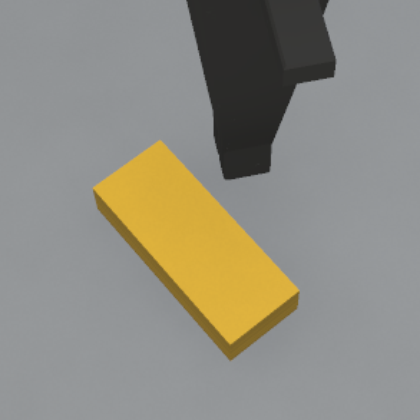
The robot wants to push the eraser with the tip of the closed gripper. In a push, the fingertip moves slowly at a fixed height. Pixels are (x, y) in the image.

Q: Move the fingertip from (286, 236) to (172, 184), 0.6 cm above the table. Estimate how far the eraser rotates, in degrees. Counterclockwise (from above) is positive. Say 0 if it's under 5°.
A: 9
